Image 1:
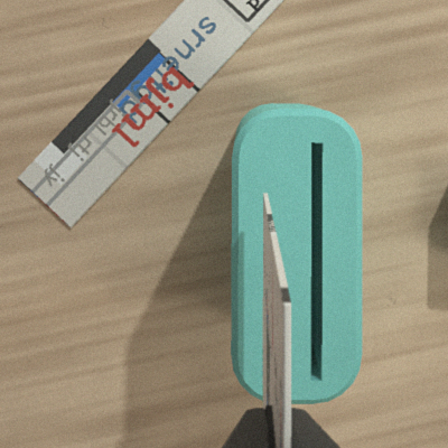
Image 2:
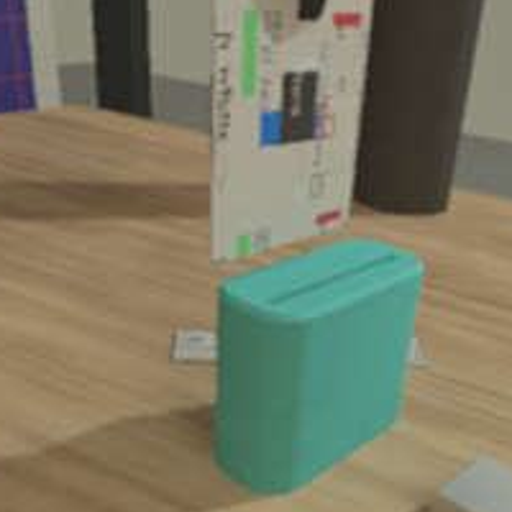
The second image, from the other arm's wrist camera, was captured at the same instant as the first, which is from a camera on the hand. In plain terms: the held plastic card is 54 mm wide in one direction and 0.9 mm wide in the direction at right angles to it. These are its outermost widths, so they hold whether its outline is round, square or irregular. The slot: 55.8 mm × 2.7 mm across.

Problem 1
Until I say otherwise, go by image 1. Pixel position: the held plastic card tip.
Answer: (264,314)
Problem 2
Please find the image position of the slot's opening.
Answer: (316,261)
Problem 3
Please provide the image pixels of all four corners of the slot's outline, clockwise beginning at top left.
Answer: (311,142), (322,142), (322,381), (310,381)
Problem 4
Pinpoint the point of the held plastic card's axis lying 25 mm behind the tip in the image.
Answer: (268,353)
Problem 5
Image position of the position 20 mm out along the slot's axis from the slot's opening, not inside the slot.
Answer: (326,283)
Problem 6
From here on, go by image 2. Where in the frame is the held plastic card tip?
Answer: (284,244)
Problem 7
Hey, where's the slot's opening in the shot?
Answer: (338,277)
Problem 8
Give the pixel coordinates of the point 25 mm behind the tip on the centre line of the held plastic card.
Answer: (290,152)
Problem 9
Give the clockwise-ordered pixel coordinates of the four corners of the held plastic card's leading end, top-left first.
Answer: (213,264), (341,226), (343,227), (216,265)
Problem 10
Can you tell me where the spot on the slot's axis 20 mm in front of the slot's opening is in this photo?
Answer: (346,208)
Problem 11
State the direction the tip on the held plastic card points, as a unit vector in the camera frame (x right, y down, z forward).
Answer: [-0.10, 0.87, 0.48]
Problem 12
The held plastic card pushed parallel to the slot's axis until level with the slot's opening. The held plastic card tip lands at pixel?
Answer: (282,271)
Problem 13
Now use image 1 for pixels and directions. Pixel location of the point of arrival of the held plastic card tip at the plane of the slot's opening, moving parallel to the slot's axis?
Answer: (263,303)
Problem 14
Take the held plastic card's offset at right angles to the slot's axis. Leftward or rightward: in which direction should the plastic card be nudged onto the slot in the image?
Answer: Rightward
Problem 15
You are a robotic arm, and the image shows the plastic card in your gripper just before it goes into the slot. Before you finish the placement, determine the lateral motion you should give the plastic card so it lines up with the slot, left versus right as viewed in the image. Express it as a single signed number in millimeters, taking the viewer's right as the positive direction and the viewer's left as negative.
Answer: +12 mm
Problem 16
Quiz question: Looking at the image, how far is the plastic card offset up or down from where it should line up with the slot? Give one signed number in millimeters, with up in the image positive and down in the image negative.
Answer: -10 mm
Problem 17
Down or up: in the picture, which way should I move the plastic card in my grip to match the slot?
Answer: up
